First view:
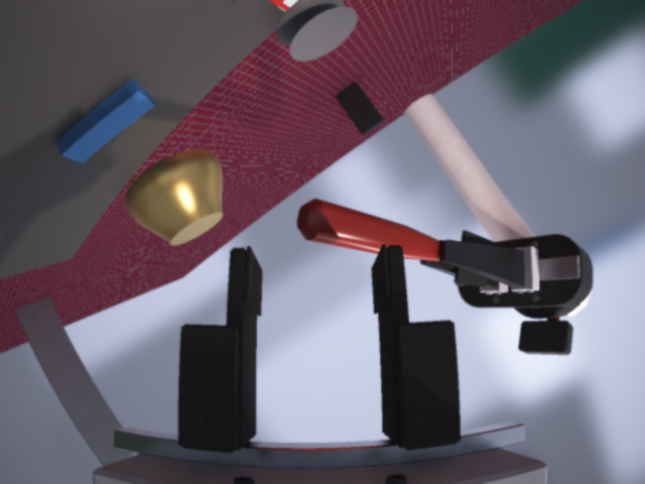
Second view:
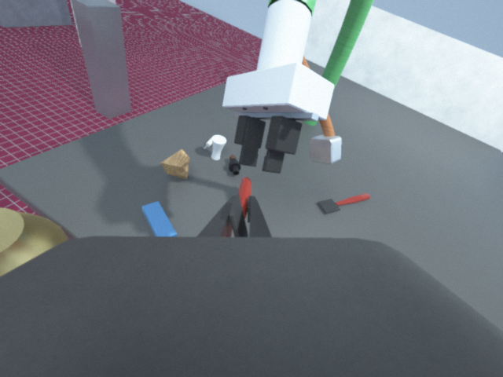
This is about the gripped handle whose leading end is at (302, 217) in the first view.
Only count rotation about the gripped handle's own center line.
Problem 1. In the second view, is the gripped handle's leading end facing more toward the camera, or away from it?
away
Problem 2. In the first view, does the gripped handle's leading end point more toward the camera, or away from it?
toward
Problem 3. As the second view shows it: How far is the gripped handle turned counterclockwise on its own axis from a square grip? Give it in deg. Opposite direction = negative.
12.1
